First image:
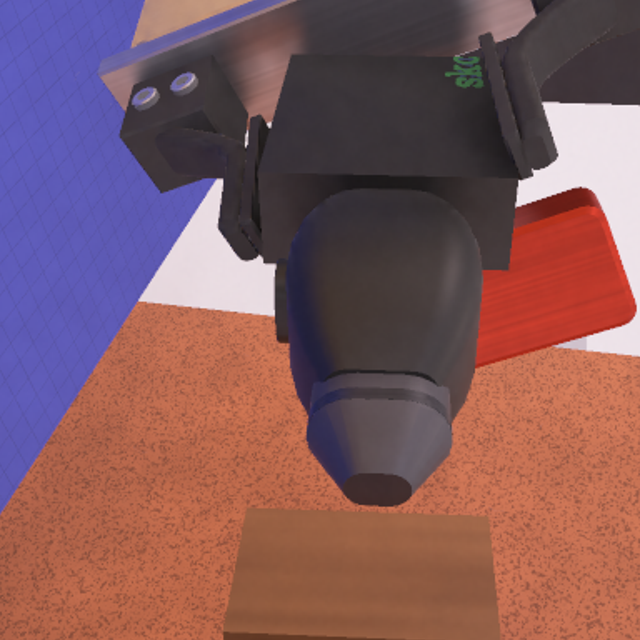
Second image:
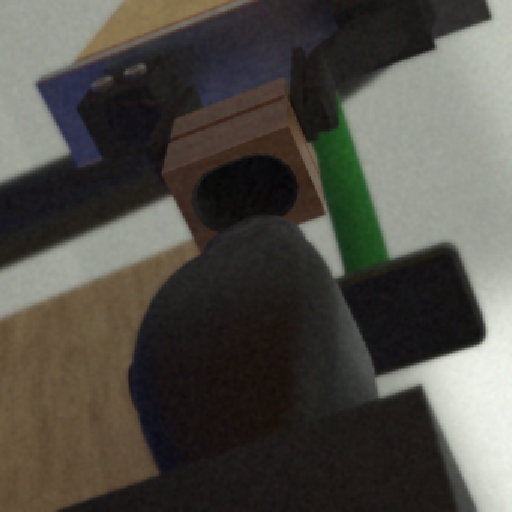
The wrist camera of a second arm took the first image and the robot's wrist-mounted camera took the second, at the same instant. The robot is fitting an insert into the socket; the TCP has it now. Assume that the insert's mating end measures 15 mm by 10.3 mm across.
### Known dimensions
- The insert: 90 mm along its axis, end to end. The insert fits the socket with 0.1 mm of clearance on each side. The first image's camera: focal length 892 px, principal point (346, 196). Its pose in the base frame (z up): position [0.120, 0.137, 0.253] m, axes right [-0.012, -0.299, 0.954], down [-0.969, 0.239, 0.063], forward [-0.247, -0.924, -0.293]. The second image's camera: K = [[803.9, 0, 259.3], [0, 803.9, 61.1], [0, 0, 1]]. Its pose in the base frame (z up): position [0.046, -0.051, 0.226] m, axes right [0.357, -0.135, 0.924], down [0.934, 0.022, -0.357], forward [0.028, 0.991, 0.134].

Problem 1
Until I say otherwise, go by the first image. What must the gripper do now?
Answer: Move the insert 1 mm to the left and 2 mm away from the viewer. Then guide it straight in.

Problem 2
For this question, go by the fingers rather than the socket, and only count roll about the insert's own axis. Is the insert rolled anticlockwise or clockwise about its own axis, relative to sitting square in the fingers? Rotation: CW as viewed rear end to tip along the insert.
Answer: anticlockwise
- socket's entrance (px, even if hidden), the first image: (367, 573)
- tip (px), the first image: (377, 490)
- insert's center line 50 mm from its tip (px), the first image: (386, 212)
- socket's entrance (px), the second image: (244, 194)
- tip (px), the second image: (254, 230)
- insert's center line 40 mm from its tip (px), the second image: (258, 449)
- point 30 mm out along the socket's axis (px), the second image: (242, 314)
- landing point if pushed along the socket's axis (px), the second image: (254, 204)
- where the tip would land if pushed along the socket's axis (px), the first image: (374, 558)
